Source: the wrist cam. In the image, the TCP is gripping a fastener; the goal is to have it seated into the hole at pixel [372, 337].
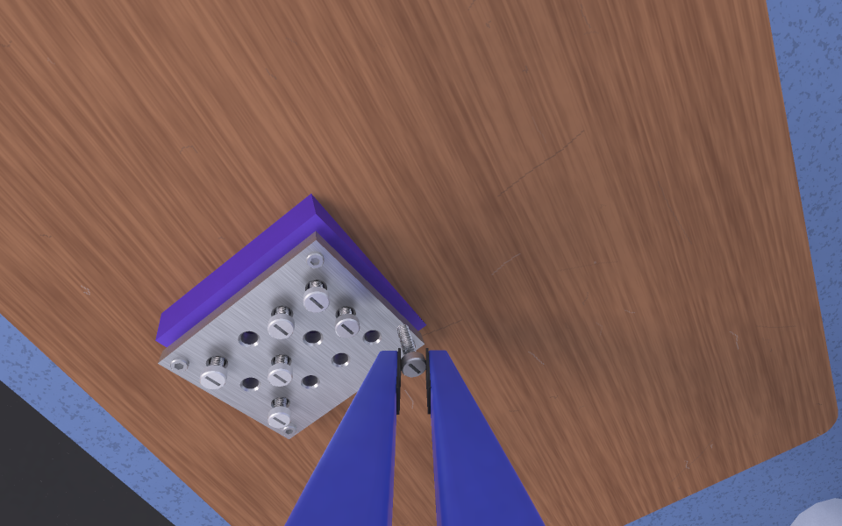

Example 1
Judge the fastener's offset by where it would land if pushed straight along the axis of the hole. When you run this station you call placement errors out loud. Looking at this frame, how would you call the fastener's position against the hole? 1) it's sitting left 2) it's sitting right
2

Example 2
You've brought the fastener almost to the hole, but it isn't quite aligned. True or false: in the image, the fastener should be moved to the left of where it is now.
True

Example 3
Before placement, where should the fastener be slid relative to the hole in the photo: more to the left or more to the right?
It should be slid more to the left.

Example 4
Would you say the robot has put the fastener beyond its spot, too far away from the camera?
No

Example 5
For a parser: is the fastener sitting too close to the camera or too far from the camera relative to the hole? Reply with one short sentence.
It is too close to the camera.
